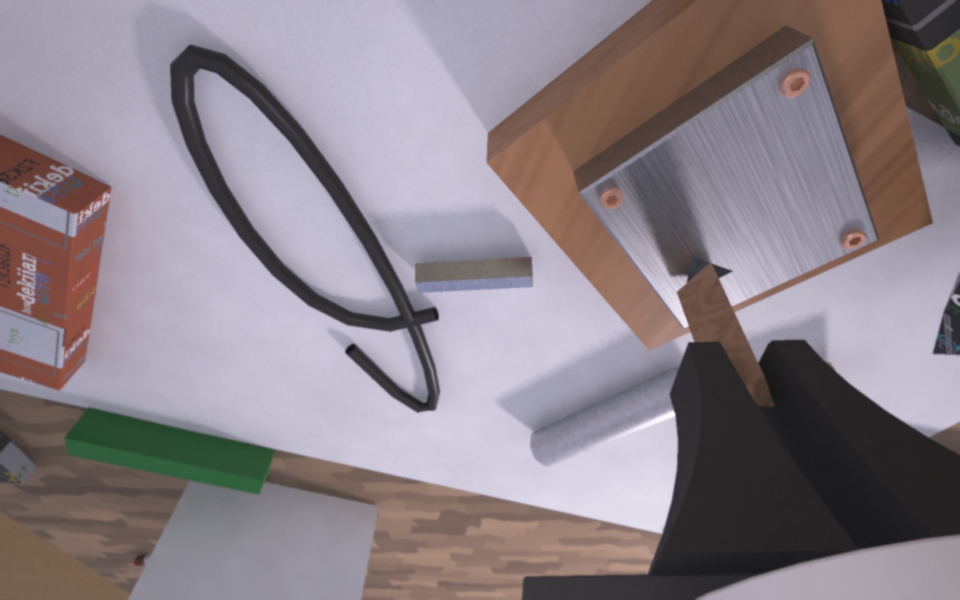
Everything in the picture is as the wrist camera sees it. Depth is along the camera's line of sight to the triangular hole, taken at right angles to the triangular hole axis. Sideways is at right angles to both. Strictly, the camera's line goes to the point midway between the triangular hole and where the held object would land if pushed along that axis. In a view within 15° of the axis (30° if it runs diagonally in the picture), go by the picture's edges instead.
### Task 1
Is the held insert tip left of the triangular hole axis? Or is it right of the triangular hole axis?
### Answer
left
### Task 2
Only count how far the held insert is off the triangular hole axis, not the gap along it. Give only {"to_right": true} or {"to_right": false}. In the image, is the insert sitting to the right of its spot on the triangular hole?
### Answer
{"to_right": false}
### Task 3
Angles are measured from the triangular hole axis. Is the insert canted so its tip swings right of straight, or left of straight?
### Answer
Right
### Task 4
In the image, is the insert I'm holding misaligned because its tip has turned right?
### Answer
Yes
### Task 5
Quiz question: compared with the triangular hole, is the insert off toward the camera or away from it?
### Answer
Away from it
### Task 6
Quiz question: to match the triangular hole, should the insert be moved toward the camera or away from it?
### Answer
Toward it
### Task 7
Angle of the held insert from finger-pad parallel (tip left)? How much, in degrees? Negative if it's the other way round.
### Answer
-4.1
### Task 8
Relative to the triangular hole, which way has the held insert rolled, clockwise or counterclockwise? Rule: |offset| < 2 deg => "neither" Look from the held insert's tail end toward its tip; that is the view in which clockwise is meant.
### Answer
clockwise
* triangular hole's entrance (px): (702, 274)
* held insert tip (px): (703, 282)
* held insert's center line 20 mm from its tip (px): (726, 337)
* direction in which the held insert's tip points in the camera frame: [0.07, -0.69, 0.72]
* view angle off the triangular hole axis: 44.1 deg
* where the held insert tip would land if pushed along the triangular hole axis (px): (700, 277)
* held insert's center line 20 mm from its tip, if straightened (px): (730, 335)
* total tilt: 2.9 deg
